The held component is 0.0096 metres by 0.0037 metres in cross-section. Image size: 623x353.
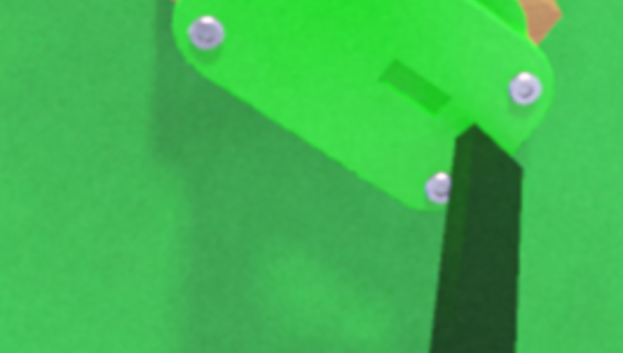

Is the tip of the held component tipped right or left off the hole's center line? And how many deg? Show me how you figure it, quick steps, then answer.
Tip at [489, 152]
30 mm back along its center line: [478, 289]
If it were straight, that would be at [524, 264]
The difference has a component of 51.2 px left
At about 8.65 px/mm, that's 51.2 / 8.65 = 5.9 mm
Its rear end leans asin(5.9 / 30) = 11° that way, so its tip points right
=> Right, 11°

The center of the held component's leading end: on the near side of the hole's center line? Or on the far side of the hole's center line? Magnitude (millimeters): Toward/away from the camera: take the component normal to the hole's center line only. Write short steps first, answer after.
Tip at [489, 152], hole at [415, 88]
Gap along the axis ≈ 2.3 mm
Pushed straight in, it lands at [486, 145]
Its miss has a component of 73.5 px to the far side
Scale that way ≈ 6.69 px/mm
Offset = 73.5 / 6.69 = 11.0 mm
=> Far side, 11.0 mm

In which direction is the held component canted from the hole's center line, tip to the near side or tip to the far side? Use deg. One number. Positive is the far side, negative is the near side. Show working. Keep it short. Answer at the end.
If it were straight, the held component would be seen about 27° from end-on
It's seen about 32° from end-on
Its rear end leans 32 - 27 = 5° to the far side, so its tip points to the near side
=> -5

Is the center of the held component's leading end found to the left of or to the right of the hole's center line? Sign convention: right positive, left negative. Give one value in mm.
7.4

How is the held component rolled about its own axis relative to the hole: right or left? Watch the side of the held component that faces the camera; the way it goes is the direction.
Right

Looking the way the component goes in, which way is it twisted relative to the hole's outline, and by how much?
Clockwise, 8°

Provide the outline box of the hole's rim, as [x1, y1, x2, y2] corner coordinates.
[376, 57, 452, 119]

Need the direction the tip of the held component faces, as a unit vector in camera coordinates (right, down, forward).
[0.05, -0.45, 0.89]
